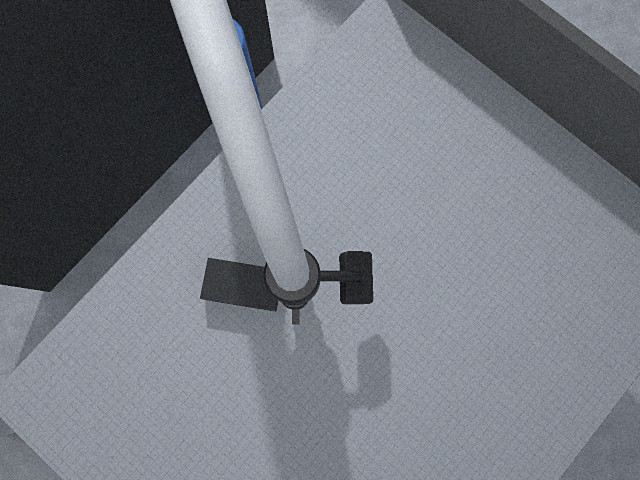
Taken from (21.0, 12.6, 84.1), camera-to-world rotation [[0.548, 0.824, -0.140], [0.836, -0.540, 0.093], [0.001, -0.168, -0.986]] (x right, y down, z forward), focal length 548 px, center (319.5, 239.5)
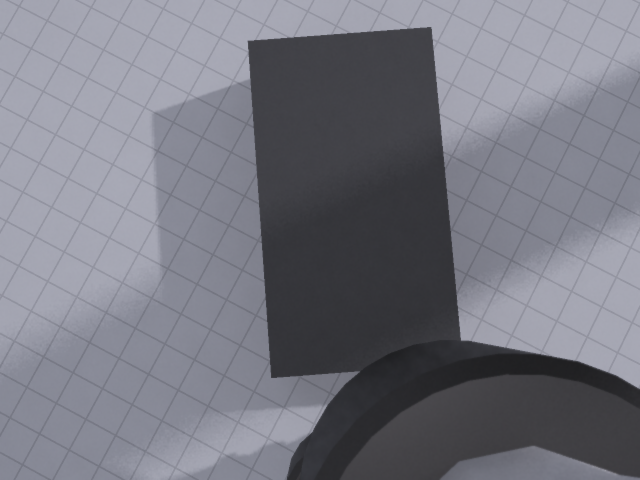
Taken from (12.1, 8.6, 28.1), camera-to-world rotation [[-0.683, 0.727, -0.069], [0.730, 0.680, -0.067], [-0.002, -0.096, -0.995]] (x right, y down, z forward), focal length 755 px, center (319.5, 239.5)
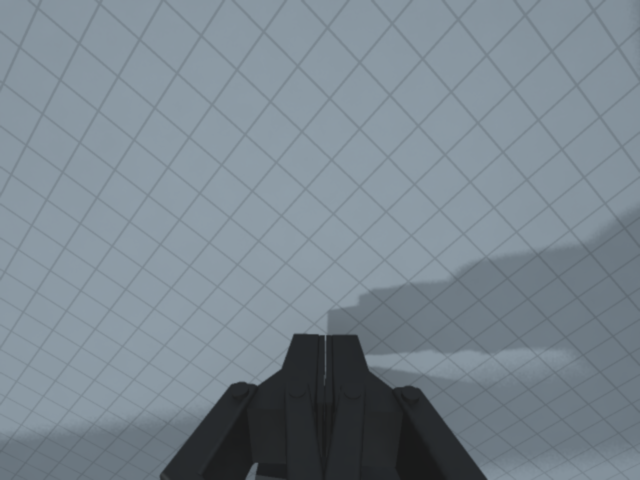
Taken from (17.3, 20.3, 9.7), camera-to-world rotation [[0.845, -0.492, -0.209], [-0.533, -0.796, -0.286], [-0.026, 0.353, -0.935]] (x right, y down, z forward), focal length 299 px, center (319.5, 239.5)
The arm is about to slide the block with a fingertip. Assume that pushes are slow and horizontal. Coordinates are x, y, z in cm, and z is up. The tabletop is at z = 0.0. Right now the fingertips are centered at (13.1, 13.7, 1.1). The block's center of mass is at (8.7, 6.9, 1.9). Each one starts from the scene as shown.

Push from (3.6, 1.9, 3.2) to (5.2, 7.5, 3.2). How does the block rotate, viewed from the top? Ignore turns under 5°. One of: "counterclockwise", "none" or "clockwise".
clockwise

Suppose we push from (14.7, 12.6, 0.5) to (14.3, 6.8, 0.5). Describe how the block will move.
It slides, and turns clockwise by about 20° (seen from above).

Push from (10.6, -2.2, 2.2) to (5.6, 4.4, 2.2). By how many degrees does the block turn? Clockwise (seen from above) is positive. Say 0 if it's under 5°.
42
